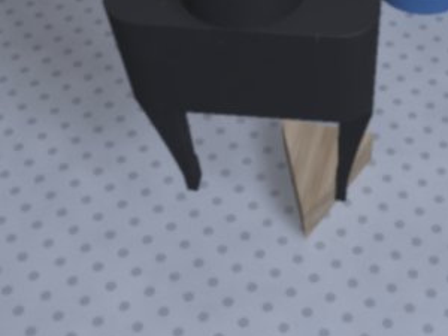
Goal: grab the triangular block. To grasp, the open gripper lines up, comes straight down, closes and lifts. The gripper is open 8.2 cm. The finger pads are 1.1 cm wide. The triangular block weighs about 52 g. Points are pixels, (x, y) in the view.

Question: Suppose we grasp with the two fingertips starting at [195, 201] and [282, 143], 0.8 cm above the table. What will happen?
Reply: A finger hits the triangular block on the way in.
